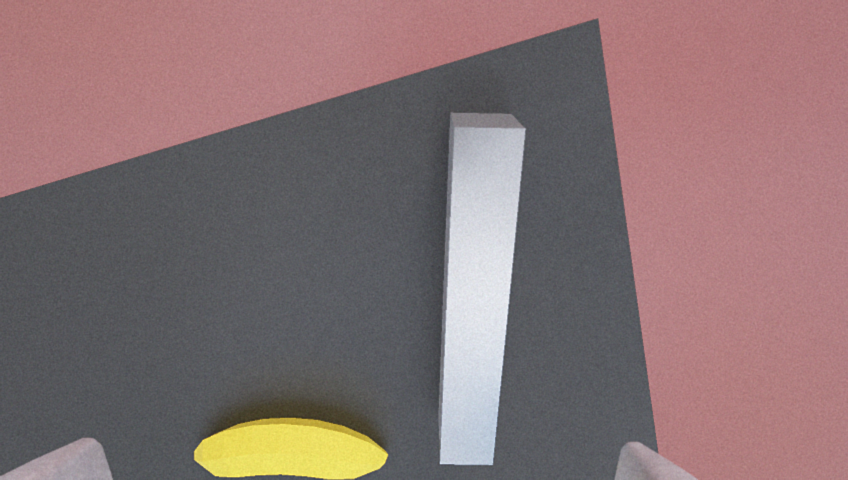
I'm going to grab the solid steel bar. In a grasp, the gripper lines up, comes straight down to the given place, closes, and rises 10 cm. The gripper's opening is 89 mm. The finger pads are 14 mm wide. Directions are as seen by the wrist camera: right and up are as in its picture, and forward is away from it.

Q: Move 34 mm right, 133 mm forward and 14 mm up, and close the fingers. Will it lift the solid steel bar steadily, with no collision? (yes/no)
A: yes

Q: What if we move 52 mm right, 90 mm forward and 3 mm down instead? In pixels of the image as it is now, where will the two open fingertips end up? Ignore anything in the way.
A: (415, 360) and (666, 362)

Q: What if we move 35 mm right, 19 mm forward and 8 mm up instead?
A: (330, 391) and (750, 394)
